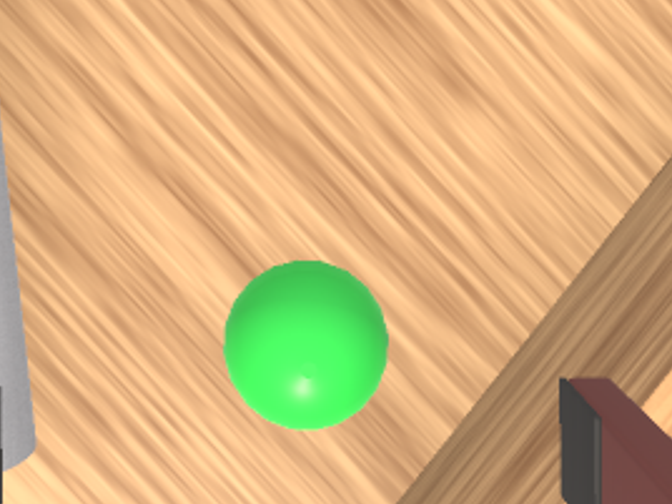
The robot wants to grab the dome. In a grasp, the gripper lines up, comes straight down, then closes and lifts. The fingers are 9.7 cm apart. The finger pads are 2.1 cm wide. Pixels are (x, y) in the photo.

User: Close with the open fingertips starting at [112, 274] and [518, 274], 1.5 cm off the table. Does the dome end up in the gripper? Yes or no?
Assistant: No
